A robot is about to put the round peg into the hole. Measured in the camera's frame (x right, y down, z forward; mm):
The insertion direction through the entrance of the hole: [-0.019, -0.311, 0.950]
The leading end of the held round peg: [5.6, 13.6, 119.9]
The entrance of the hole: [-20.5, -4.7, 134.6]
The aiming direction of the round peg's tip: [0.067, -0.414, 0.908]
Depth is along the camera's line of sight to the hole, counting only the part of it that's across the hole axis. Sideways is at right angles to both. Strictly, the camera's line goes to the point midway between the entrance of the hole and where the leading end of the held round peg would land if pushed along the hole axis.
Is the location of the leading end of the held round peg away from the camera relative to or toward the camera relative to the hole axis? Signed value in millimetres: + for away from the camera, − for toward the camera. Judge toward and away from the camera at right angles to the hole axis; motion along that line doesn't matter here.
10
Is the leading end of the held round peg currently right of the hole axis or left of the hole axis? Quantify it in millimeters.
right, 27 mm
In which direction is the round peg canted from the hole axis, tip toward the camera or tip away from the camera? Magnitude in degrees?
toward, 7°
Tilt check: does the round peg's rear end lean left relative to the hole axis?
yes
